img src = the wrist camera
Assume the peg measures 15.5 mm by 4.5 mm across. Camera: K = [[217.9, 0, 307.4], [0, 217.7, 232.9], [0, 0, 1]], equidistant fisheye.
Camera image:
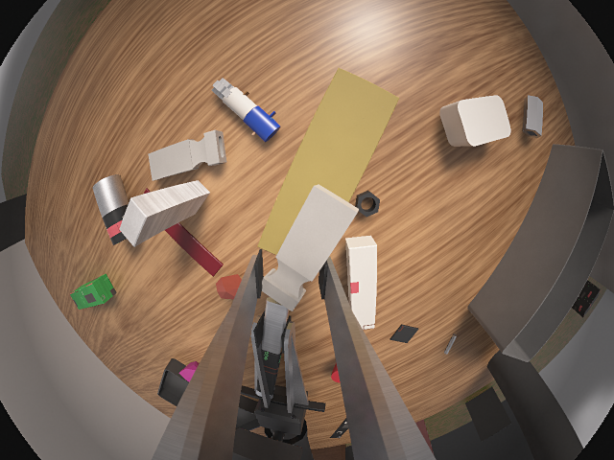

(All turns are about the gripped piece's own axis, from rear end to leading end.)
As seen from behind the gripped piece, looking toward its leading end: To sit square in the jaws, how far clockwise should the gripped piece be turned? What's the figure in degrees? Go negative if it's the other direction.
-24
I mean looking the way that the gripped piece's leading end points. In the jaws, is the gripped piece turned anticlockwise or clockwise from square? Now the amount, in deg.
24° clockwise
